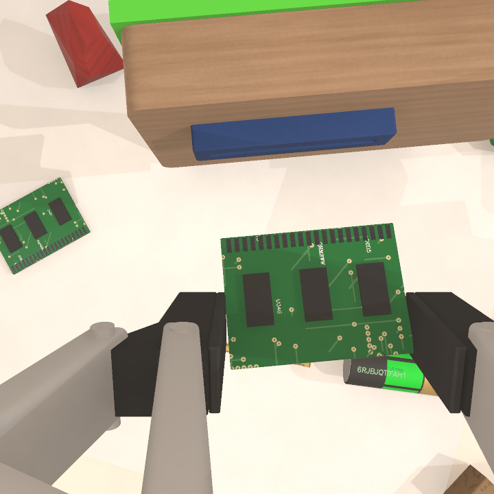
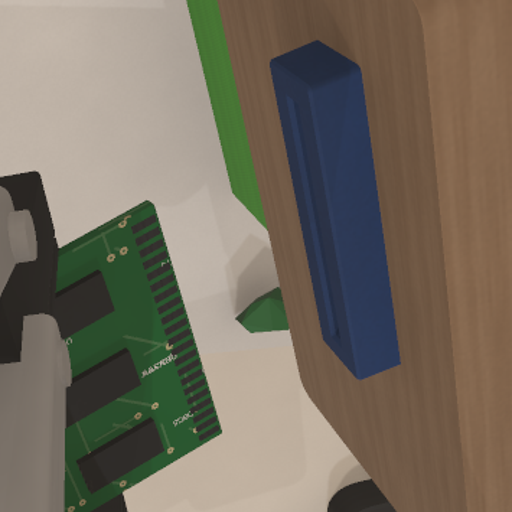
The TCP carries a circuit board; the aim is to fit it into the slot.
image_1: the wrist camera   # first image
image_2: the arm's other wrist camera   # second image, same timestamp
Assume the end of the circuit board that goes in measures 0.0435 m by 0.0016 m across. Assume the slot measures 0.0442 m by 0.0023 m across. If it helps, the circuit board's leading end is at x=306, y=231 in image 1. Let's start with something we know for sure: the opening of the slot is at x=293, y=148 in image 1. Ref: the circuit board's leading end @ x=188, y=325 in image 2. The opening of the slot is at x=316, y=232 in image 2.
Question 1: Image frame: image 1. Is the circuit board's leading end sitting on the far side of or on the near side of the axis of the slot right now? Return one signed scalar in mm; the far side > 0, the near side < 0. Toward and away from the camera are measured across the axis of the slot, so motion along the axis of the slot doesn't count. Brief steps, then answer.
Image 1: leading end at x=306, y=231, slot at x=293, y=148
Image 2: leading end at x=188, y=325, slot at x=316, y=232
Let g be the gap along the axis, d the offset away from image 1's camera, and s the offset to the right in image 1
s ≈ 1.3 mm
In image 1 it looks 20.9 mm out along the axis: 0.97 g + 0.24 d = 20.9
In image 2 it looks 5.4 mm across the axis (down is positive): -0.53 d + 0.85 s = 5.4
Solving: g = 23.6 mm, d = -8.1 mm
Answer: -8.1
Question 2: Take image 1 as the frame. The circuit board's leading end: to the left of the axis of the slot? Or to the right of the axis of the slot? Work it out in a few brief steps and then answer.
Leading end at x=306, y=231, slot at x=293, y=148
Gap along the axis ≈ 23.5 mm
Pushed straight in, it lands at x=297, y=139
Its miss has a component of 4.9 px right
Scale that way ≈ 3.83 px/mm
Offset = 4.9 / 3.83 = 1.3 mm
Answer: right
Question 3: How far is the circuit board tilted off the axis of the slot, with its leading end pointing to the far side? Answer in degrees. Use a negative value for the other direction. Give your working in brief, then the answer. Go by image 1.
If it were straight, the circuit board would be seen about 85° from end-on
It's seen about 74° from end-on
Its tail end leans 85 - 74 = 11° to the near side, so its leading end points to the far side
Answer: +11
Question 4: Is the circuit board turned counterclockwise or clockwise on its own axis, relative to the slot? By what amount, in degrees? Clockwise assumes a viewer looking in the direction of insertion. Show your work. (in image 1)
Across its leading end, its midline runs from x=221, y=238 to x=391, y=223
Matched to the slot, that would run from x=221, y=238 to x=390, y=223
So it's rolled about 0°
Answer: 0 degrees
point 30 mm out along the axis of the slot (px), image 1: x=304, y=258
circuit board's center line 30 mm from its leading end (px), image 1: x=321, y=351
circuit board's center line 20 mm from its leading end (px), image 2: x=67, y=395
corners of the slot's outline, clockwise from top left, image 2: x=288, y=99, x=296, y=106, x=340, y=344, x=332, y=336
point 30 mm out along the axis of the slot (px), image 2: x=127, y=309
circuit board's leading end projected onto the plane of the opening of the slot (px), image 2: x=345, y=261
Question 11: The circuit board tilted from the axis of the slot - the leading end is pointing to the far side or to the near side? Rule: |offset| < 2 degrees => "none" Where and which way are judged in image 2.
far side
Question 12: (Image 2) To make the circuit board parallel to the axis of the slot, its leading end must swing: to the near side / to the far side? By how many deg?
near side, 9 degrees
